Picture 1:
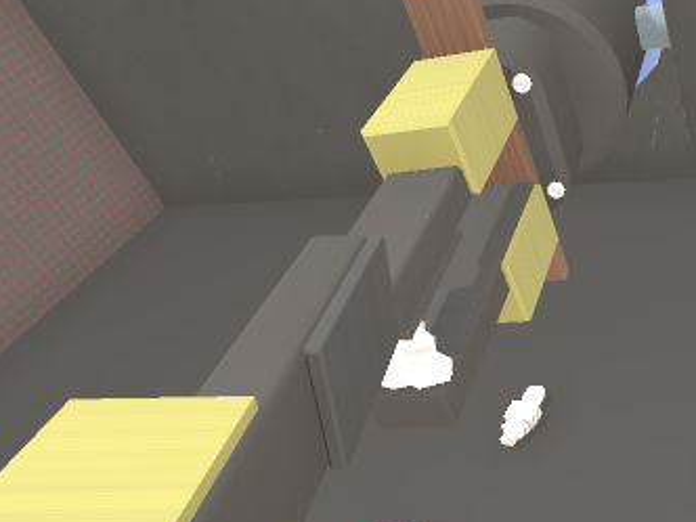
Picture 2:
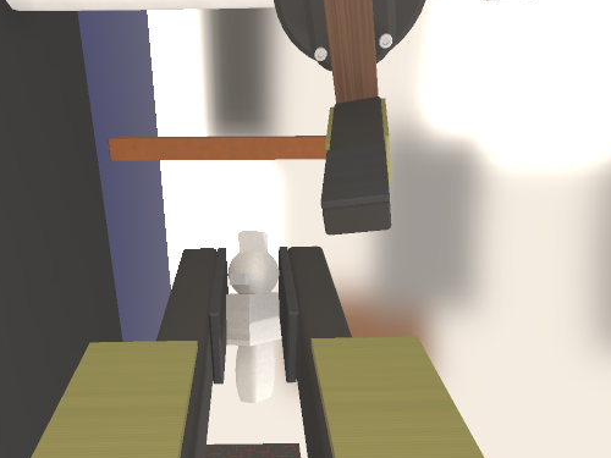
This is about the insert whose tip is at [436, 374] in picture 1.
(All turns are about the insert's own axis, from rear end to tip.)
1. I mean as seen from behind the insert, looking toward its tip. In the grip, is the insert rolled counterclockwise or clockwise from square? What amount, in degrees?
counterclockwise, 30.8°
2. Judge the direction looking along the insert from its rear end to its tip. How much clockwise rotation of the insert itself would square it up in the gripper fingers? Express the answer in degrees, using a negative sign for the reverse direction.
30.8
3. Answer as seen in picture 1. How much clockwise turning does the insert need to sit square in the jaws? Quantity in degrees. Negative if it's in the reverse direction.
-30.8
